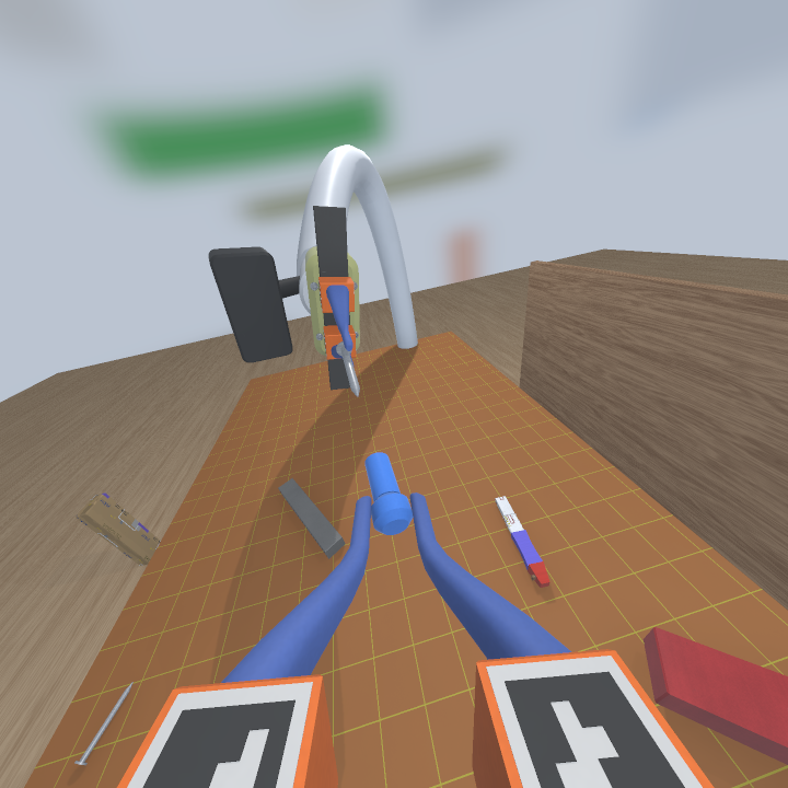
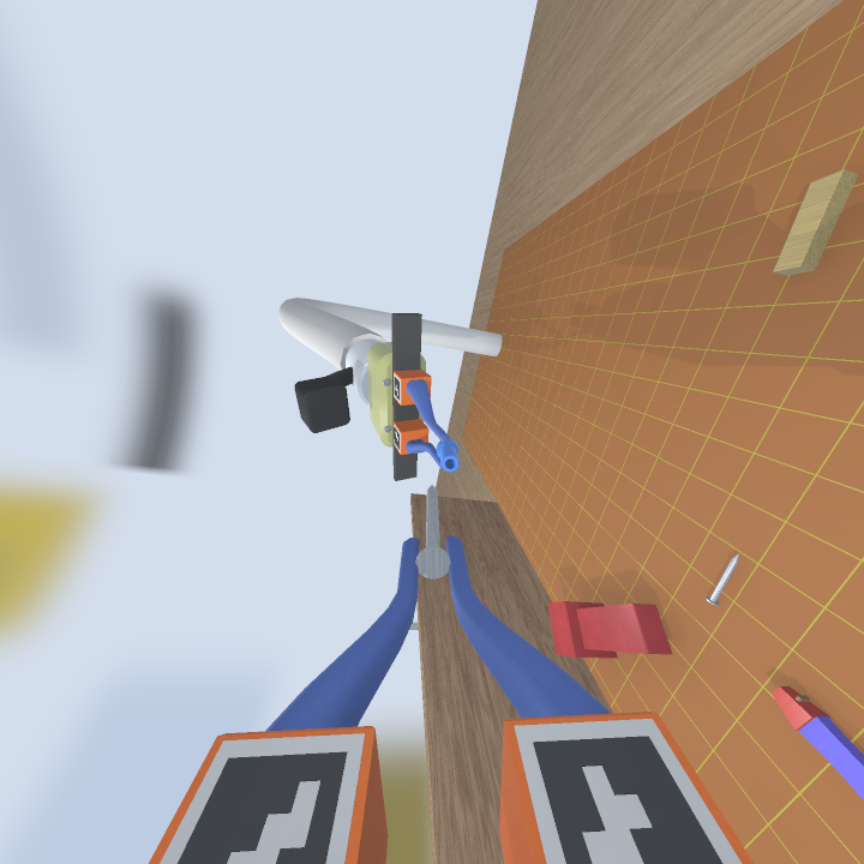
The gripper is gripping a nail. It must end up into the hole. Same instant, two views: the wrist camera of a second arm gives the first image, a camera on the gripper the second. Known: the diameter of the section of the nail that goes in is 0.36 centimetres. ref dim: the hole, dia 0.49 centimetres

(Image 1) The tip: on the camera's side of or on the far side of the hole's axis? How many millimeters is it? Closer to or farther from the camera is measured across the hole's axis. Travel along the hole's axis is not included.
camera's side, 9.1 mm
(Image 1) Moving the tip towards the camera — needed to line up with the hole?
no
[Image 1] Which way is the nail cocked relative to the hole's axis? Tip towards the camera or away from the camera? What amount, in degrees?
away, 1°
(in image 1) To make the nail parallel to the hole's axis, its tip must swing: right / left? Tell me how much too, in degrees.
0°
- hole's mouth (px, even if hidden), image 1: [376, 460]
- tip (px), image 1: [357, 396]
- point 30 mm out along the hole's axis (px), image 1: [361, 407]
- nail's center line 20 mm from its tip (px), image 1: [350, 370]
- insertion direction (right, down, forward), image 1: [0.26, 0.56, -0.79]
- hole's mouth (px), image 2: [450, 464]
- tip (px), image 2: [432, 485]
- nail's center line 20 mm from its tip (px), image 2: [432, 513]
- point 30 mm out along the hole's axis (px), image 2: [457, 494]
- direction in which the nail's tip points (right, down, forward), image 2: [-0.01, -0.26, 0.97]
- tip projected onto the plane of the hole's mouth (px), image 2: [430, 460]
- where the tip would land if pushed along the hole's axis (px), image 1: [370, 442]
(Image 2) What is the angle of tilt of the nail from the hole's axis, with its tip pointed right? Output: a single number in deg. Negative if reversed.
1
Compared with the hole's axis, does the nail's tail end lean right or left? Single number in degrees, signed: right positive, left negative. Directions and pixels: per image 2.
-1
